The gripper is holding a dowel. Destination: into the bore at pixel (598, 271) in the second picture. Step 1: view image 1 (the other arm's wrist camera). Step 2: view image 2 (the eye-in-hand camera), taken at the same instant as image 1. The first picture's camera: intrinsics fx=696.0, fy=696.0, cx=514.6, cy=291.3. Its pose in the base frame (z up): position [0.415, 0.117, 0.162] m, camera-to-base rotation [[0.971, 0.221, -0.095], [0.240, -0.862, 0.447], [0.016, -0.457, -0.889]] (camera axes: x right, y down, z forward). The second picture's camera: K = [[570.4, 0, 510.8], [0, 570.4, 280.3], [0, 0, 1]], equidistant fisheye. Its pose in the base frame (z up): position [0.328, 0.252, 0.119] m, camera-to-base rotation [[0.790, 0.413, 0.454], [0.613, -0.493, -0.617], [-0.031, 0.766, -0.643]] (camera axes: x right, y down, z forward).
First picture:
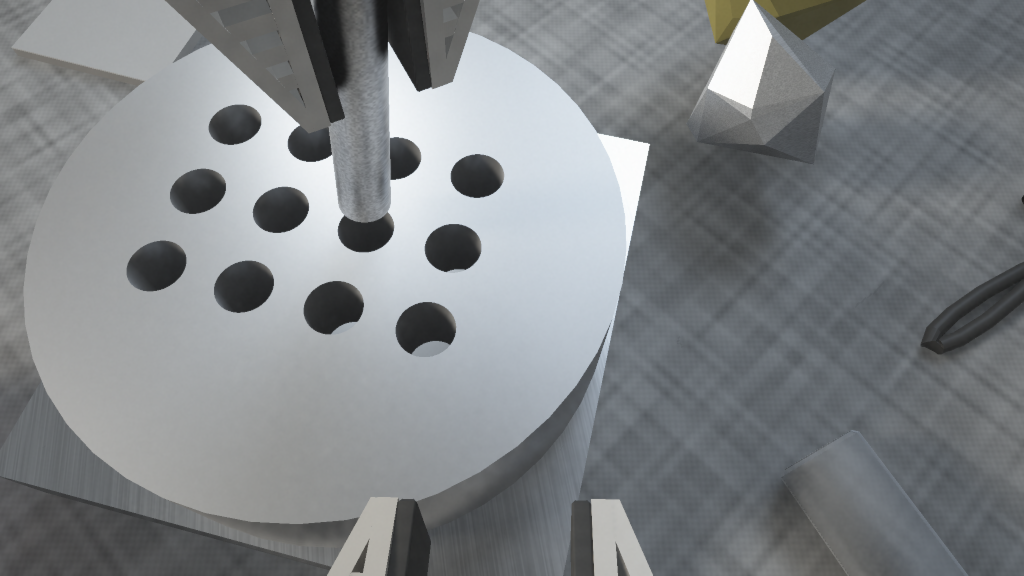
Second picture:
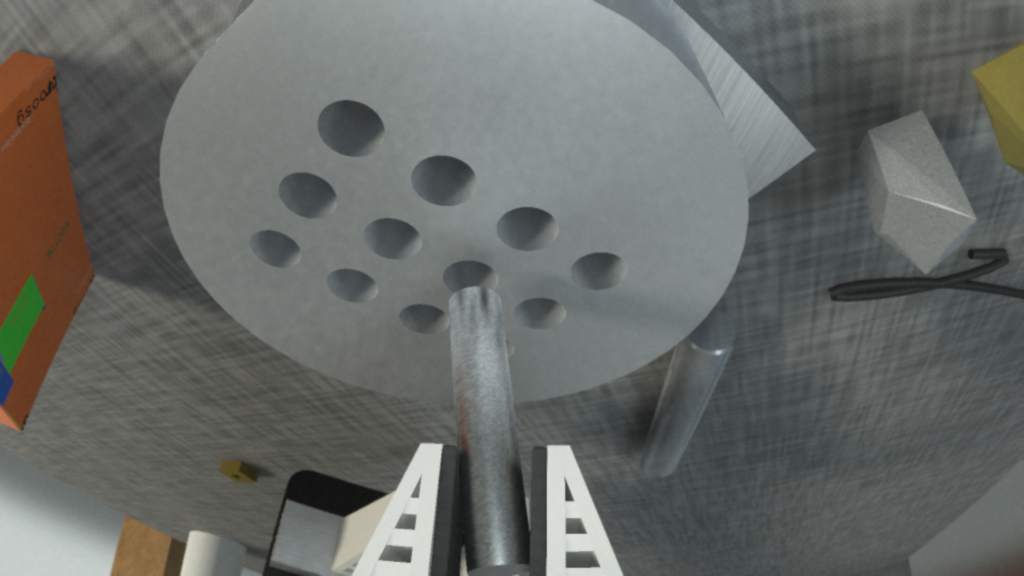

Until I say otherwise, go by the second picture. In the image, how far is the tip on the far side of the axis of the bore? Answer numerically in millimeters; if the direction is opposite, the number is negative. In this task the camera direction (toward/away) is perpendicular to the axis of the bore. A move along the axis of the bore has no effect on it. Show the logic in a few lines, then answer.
The second picture: tip at x=474, y=303, bore at x=598, y=271
The first picture: tip at x=364, y=201, bore at x=477, y=175
Let g be the gap along the axis, d the offset away from the second picture's camera, and s the offset to the right in the second picture
s ≈ -23.1 mm
In the second picture it looks 3.7 mm out along the axis: 0.76 g + 0.65 d + 0.09 s = 3.7
In the first picture it looks -3.8 mm out along the axis: 0.6 g - 0.74 d + 0.3 s = -3.8
Solving: g = 6.6 mm, d = 1.1 mm
Answer: 1.1
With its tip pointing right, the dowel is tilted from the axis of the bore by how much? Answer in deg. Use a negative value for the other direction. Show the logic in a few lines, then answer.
Tip at x=474, y=303
30 mm back along its center line: x=488, y=454
If it were straight, that would be at x=462, y=455
The difference has a component of 26.5 px right
At about 6.43 px/mm, that's 26.5 / 6.43 = 4.1 mm
Its rear end leans asin(4.1 / 30) = 8° that way, so its tip points left
Answer: -8
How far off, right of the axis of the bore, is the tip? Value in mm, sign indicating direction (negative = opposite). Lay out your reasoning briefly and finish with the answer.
Tip at x=474, y=303, bore at x=598, y=271
Gap along the axis ≈ 6.7 mm
Pushed straight in, it lands at x=477, y=275
Its miss has a component of 122.1 px left
Scale that way ≈ 5.28 px/mm
Offset = 122.1 / 5.28 = 23.1 mm
Answer: -23.1
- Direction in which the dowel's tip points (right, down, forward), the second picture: [-0.11, -0.76, 0.64]
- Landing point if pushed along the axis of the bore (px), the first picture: x=370, y=221
